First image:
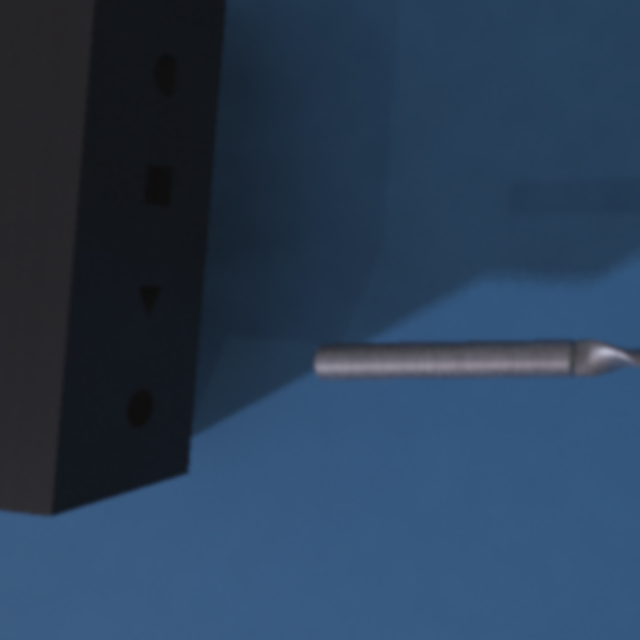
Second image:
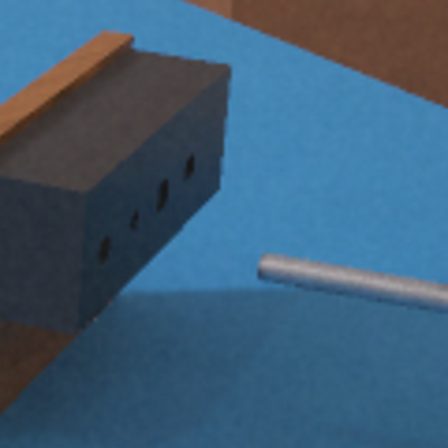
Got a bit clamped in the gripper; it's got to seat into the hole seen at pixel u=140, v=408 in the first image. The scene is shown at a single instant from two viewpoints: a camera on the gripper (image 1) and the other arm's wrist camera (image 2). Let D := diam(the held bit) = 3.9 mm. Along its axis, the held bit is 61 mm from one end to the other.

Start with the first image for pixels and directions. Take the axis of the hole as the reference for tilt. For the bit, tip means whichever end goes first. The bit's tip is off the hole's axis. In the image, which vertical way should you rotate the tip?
Up
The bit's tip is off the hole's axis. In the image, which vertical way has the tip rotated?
Down
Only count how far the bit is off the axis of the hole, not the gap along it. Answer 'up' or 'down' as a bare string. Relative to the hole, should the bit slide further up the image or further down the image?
down
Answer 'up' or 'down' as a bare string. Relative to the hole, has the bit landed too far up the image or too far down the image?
up
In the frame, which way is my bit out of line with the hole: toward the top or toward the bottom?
top
